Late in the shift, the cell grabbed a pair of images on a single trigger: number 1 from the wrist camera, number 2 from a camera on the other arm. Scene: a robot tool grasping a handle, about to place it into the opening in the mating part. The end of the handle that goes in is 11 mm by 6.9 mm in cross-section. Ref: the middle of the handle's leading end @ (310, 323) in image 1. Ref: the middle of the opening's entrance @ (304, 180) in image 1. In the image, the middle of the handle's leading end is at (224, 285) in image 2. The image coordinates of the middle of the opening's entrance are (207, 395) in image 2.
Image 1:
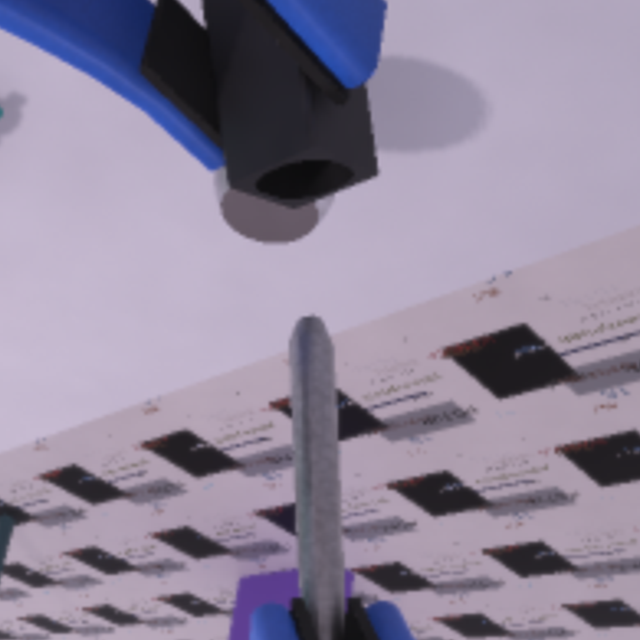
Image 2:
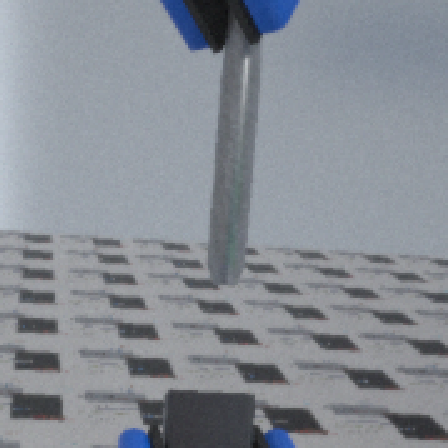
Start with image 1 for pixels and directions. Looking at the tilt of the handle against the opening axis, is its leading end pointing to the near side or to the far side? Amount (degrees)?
Far side, 9 degrees

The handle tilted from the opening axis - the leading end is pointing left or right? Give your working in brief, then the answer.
Leading end at (310, 323)
50 mm back along its center line: (323, 616)
If it were straight, that would be at (352, 615)
The difference has a component of 28.6 px left
At about 6.16 px/mm, that's 28.6 / 6.16 = 4.6 mm
Its rear end leans asin(4.6 / 50) = 5° that way, so its leading end points right
=> Right

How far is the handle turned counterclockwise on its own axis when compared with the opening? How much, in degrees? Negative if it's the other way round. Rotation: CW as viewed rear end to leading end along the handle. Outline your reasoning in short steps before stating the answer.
Across its leading end, its midline runs from (298, 324) to (323, 321)
Matched to the opening, that would run from (300, 326) to (321, 319)
So it's rolled about 22° clockwise
=> -22
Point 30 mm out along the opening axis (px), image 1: (329, 356)
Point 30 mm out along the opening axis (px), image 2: (214, 256)
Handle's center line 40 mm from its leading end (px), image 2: (240, 88)
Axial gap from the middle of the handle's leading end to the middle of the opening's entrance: 23.8 mm
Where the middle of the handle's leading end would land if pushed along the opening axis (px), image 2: (218, 396)
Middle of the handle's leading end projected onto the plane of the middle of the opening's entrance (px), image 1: (290, 184)
